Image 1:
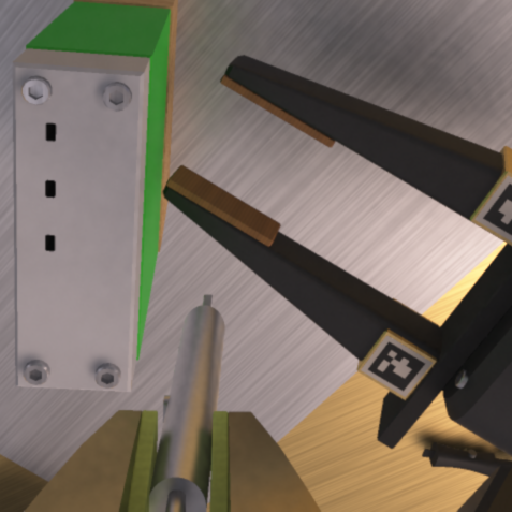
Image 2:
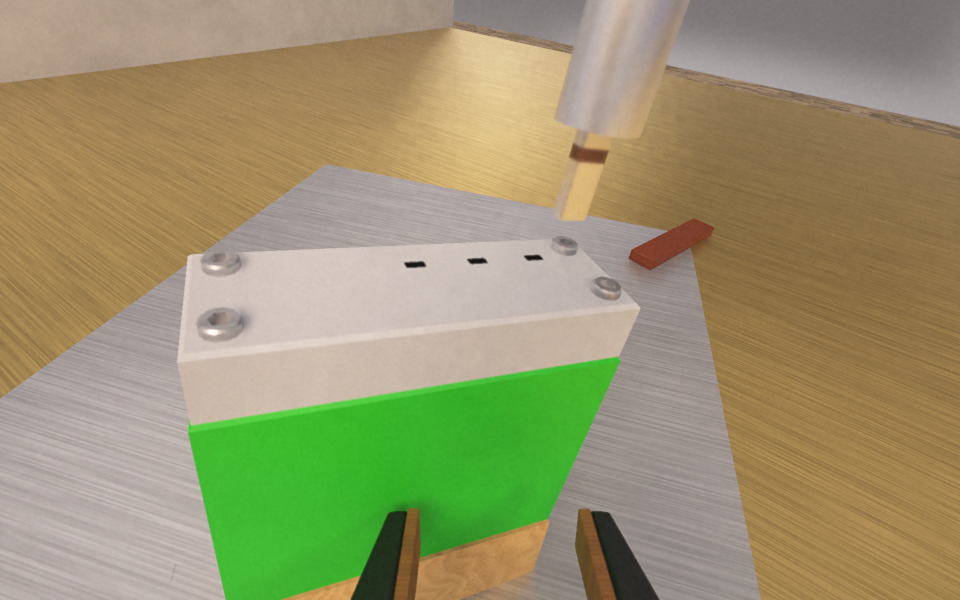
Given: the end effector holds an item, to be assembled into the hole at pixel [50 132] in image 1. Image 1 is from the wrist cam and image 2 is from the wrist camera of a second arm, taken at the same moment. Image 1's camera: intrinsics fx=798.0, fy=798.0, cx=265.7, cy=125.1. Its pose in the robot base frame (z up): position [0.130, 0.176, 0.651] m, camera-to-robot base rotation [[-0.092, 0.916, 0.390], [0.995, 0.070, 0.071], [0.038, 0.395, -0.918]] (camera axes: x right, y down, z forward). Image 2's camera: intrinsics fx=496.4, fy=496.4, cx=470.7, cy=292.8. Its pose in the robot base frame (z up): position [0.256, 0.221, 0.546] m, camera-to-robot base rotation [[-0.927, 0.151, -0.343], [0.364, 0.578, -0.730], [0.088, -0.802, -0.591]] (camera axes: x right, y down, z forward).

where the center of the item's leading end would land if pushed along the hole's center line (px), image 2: (512, 396)
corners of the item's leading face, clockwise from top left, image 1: (203, 294), (213, 294), (212, 311), (203, 311)
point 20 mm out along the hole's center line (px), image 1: (29, 164)
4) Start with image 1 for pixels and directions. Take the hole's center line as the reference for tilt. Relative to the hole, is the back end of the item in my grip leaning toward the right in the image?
No
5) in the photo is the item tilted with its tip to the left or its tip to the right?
right
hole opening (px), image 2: (533, 257)
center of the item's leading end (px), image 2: (568, 217)
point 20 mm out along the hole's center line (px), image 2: (557, 171)
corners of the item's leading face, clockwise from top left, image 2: (550, 213), (577, 214), (586, 220), (559, 220)
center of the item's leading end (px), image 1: (208, 302)
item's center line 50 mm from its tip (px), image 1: (181, 476)
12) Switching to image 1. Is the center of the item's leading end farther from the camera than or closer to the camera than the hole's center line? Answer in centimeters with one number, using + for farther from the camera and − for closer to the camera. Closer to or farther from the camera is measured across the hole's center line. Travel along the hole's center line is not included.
1.4
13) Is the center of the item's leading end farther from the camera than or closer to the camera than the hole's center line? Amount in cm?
farther, 1.4 cm
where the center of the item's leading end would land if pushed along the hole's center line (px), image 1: (211, 236)
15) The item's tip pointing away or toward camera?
away
